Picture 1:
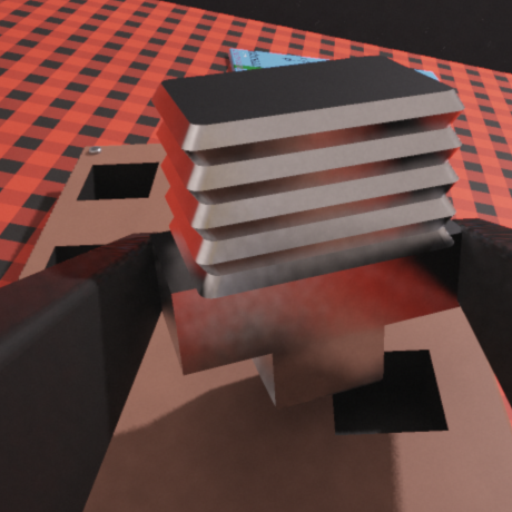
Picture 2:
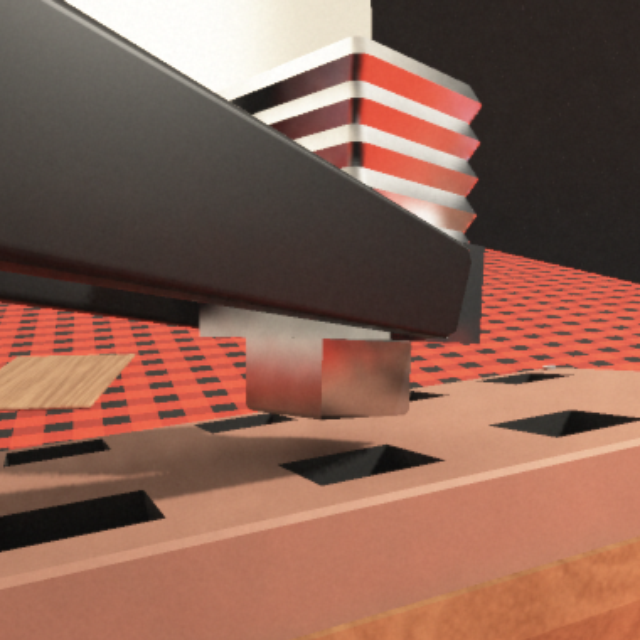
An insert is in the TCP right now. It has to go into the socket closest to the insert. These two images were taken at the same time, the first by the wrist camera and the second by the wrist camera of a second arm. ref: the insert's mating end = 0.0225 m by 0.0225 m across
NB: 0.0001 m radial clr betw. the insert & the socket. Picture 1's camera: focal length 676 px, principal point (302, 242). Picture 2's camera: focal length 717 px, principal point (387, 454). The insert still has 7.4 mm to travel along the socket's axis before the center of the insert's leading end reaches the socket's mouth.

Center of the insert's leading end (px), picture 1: (310, 363)
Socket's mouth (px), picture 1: (385, 389)
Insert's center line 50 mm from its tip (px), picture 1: (302, 134)
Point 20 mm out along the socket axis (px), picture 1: (388, 320)
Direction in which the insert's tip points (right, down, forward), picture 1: [0.03, 0.88, 0.47]
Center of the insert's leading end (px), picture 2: (327, 412)
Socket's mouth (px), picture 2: (358, 462)
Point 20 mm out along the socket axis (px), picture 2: (345, 349)
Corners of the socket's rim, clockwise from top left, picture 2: (276, 464), (386, 444), (446, 460), (321, 486)
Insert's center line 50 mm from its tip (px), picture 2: (333, 143)
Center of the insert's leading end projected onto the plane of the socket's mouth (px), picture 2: (331, 449)
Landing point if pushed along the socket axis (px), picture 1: (311, 387)
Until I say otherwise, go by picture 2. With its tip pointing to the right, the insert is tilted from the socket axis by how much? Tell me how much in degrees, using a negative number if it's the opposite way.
-7.6
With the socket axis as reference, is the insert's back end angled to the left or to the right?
Right
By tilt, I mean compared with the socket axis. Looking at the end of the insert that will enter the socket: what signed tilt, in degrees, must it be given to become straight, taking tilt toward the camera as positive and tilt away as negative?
-2.7°
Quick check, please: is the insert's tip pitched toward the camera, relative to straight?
Yes
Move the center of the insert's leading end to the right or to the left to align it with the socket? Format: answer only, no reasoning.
Right
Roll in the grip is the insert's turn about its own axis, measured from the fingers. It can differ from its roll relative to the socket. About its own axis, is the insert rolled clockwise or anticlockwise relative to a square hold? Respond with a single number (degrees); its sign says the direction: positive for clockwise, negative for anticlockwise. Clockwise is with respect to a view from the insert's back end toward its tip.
-19.3
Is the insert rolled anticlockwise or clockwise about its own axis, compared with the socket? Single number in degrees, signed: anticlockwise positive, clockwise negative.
19.2
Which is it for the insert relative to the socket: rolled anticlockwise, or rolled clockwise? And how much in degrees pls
Anticlockwise, 19.2°
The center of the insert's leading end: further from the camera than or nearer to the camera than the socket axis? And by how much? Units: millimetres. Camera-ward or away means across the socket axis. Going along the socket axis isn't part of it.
Further, 15.1 mm
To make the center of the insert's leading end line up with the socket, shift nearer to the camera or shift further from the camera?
Nearer
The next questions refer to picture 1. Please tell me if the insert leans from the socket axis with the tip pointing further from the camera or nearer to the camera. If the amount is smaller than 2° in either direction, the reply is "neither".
Nearer
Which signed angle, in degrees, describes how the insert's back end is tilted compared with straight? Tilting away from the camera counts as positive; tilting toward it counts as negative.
+8.0°
